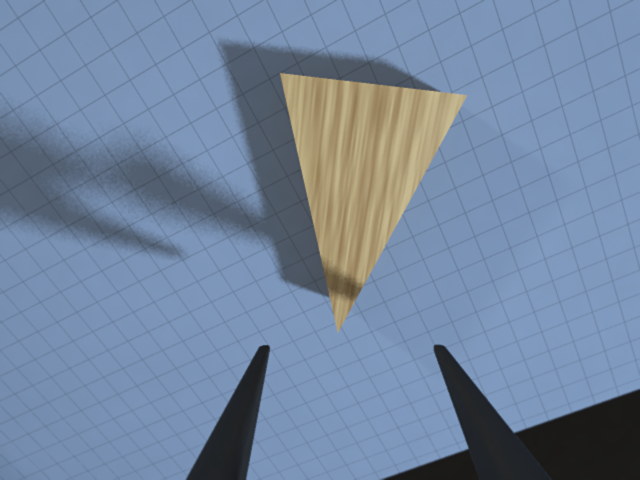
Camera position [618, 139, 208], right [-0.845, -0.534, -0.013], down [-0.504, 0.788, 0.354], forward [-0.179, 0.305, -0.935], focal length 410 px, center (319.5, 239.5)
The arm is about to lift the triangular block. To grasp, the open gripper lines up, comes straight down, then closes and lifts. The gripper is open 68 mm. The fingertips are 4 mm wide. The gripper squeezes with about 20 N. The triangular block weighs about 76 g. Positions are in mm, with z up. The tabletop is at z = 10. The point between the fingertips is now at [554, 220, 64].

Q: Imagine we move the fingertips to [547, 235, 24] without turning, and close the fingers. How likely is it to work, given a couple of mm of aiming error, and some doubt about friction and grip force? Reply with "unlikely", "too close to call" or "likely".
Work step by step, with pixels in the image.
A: Open fingertips: [276, 328] and [406, 328]
Their height above the table: 14 mm
Way in: clear.
Between the pads: nothing. They close 7 mm to the side of it.
Answer: unlikely

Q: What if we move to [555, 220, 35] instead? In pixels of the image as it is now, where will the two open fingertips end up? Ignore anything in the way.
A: [275, 311] and [416, 310]

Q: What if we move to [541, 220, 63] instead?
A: [297, 360] and [457, 360]

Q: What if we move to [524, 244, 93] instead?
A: [296, 474] and [475, 474]

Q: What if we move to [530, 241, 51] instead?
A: [294, 386] and [438, 386]

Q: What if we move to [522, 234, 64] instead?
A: [317, 403] and [472, 403]
